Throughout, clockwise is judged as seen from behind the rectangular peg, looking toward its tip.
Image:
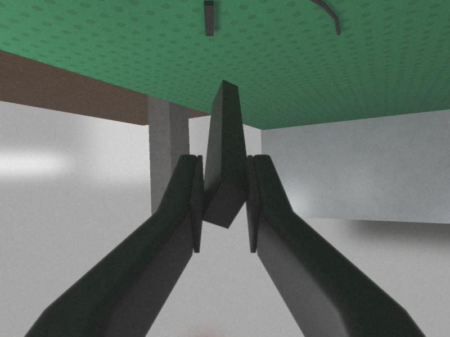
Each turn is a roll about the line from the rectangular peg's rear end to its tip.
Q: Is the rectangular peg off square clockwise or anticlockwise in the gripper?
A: clockwise
